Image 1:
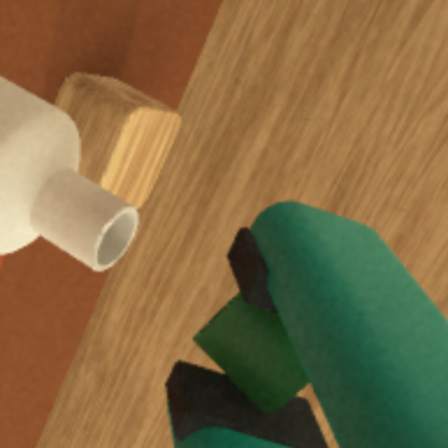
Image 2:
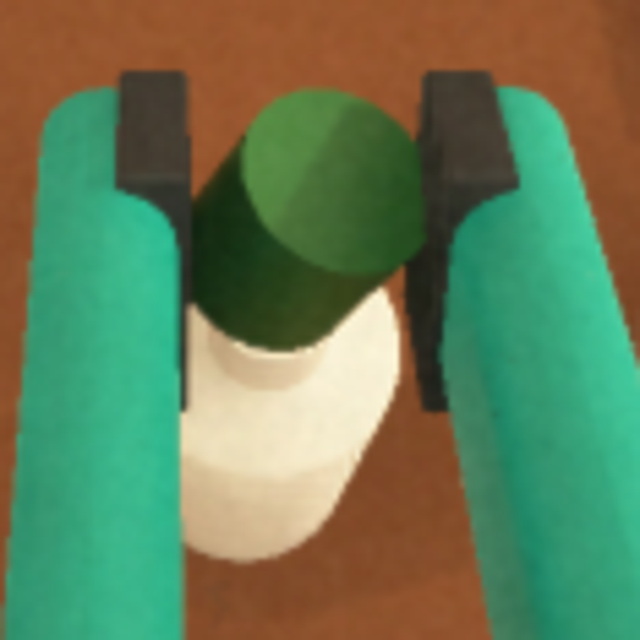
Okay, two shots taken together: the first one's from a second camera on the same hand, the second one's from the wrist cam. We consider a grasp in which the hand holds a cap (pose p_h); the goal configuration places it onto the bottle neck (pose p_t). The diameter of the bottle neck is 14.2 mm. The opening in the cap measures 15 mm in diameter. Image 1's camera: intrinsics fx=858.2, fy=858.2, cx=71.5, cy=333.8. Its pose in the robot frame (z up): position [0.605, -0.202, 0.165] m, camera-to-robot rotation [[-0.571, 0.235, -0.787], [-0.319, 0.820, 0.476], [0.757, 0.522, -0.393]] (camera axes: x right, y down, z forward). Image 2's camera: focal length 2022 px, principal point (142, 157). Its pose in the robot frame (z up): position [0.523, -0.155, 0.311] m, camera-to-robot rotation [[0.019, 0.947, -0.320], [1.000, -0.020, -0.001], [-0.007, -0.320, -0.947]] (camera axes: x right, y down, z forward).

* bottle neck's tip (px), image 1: (116, 239)
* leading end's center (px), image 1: (229, 301)
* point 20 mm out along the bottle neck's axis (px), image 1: (201, 292)
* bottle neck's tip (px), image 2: (276, 297)
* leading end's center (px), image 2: (264, 264)
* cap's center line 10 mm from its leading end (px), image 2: (304, 219)
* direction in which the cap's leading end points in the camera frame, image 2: [-0.32, 0.46, 0.83]
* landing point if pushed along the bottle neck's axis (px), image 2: (251, 329)
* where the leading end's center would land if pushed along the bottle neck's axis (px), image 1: (111, 229)
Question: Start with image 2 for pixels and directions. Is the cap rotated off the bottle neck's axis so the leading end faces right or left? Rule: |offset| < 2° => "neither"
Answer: left
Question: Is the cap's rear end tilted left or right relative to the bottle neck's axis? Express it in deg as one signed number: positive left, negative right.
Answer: -19
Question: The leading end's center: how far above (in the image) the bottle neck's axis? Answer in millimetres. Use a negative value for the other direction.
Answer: -4
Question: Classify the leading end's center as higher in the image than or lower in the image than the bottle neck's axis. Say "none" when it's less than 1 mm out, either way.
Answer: lower
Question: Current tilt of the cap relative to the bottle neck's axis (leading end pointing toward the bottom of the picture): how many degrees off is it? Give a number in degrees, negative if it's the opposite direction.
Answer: +10
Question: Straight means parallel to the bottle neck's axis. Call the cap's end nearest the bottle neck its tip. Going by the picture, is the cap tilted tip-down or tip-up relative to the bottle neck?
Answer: tip-down
